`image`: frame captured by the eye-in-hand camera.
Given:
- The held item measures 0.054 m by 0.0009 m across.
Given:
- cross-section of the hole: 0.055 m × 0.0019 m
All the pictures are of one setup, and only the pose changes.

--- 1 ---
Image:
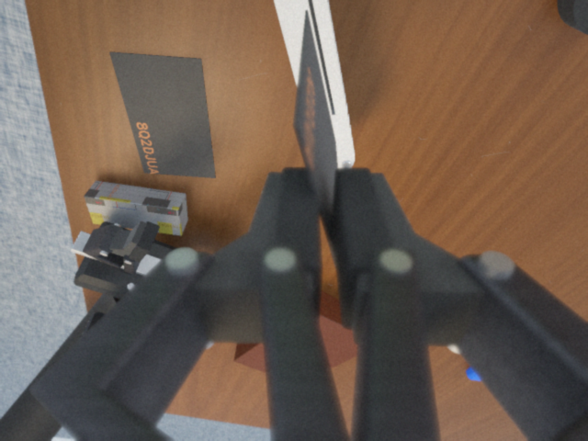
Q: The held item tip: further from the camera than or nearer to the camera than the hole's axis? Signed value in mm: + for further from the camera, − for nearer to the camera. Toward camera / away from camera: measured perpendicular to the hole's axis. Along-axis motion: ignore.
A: -0.1
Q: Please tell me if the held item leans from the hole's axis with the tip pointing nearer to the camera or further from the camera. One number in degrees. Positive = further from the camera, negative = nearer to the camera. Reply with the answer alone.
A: 0.0
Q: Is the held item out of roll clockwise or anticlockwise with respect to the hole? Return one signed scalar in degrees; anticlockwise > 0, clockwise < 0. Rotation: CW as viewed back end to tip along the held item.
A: 0.0
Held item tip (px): (322, 84)

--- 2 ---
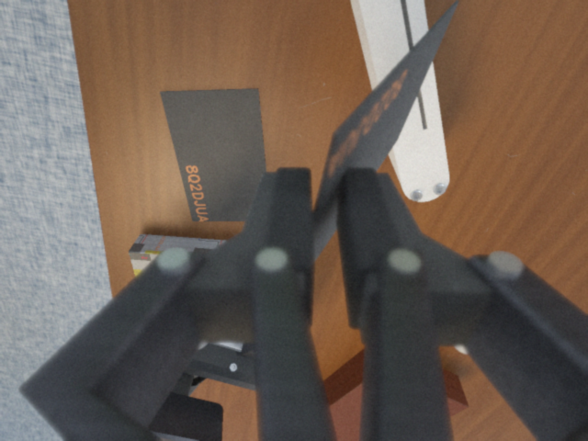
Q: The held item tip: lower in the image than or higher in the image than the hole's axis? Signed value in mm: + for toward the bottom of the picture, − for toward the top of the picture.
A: 3.8
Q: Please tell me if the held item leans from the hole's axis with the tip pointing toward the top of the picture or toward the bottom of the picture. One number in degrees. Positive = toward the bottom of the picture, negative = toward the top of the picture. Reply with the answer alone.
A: -10.6
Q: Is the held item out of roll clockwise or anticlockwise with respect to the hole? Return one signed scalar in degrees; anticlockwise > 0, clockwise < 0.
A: -32.6
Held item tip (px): (422, 81)
